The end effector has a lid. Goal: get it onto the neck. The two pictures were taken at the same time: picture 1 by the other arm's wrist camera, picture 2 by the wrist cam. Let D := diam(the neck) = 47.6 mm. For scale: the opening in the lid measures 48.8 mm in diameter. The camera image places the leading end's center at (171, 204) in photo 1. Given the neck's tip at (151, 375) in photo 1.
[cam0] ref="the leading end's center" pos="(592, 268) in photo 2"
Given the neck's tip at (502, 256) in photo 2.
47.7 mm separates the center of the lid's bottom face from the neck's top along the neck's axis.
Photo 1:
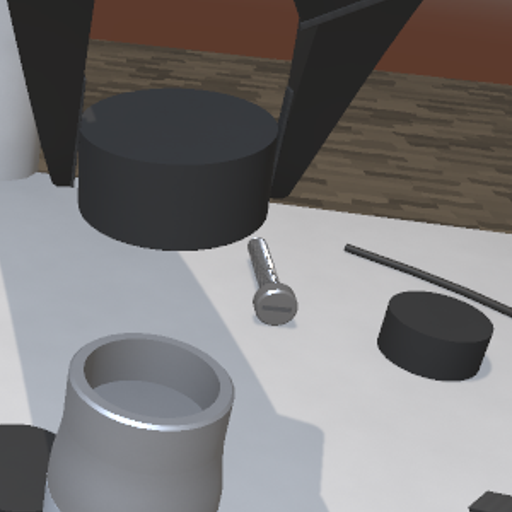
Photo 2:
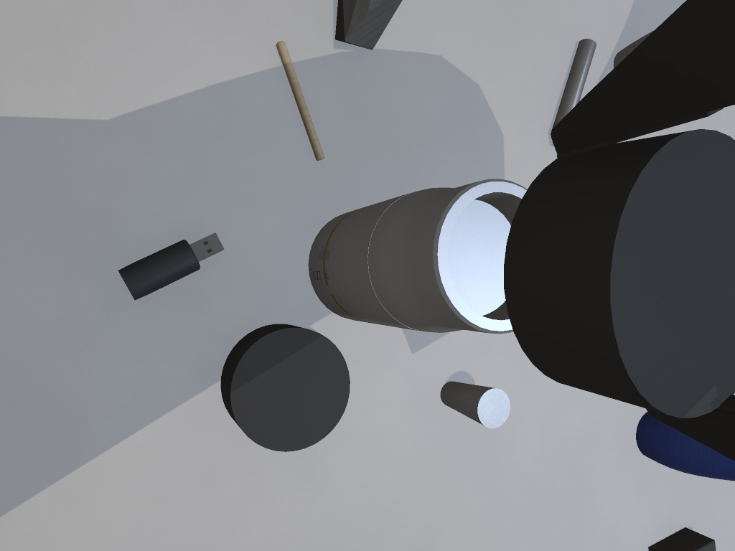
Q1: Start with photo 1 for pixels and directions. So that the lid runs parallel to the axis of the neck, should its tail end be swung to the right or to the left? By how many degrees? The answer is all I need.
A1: right, 5 degrees
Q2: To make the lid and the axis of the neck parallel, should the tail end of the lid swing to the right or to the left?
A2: right
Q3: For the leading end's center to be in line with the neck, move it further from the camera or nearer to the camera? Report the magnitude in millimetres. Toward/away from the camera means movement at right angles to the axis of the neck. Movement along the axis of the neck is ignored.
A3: nearer, 14 mm
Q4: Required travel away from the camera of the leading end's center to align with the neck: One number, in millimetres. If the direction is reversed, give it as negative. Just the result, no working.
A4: -14
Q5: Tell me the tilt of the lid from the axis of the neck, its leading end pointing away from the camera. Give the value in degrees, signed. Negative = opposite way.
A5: 4
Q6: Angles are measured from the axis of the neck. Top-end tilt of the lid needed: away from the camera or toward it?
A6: The top end needs tilting 4° away from the camera.
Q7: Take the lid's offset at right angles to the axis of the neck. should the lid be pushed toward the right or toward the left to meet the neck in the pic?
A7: toward the right
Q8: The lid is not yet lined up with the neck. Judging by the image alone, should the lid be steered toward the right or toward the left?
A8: Toward the right
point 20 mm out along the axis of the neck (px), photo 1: (161, 316)
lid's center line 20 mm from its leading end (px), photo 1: (175, 137)
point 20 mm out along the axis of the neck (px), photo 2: (548, 252)
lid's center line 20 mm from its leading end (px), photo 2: (683, 274)
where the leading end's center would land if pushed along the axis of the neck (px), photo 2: (466, 272)
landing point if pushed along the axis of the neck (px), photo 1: (147, 349)
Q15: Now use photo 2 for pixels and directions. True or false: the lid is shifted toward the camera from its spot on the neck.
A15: True
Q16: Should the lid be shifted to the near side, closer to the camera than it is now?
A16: No
